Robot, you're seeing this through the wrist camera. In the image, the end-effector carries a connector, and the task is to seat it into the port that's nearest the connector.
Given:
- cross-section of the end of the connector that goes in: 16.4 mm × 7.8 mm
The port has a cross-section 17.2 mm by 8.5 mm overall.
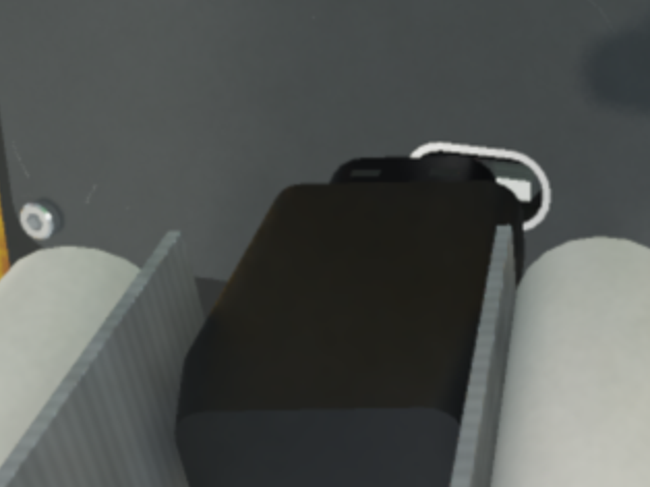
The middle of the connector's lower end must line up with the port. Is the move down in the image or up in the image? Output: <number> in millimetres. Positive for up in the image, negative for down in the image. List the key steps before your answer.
Tip at (415, 189), port at (476, 187)
Gap along the axis ≈ 21.1 mm
Pushed straight in, it lands at (496, 131)
Its miss has a component of 57.5 px up in the image
Scale that way ≈ 8.03 px/mm
Offset = 57.5 / 8.03 = 7.2 mm
Answer: -7.2
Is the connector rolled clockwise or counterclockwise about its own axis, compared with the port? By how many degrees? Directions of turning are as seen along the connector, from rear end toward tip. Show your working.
Across its tip, its midline runs from (332, 191) to (498, 188)
Matched to the port, that would run from (331, 189) to (498, 189)
So it's rolled about 1° counterclockwise
Answer: counterclockwise, 1 degree
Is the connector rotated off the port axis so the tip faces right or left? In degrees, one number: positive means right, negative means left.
-15
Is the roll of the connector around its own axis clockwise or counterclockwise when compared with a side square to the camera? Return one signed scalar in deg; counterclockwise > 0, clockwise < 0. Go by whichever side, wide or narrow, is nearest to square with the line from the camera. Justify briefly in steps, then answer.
Across its tip, its midline runs from (332, 191) to (498, 188)
Square to the camera, that would run from (333, 164) to (495, 214)
So it's rolled about 22° counterclockwise
Answer: +22
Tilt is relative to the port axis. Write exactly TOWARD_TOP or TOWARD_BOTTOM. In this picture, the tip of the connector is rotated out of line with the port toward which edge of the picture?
TOWARD_TOP
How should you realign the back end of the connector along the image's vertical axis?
Tilt it up
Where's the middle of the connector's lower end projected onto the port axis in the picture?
(392, 255)
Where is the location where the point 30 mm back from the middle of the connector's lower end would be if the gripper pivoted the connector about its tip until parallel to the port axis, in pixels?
(217, 331)
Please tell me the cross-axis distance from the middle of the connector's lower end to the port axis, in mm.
7.7 mm
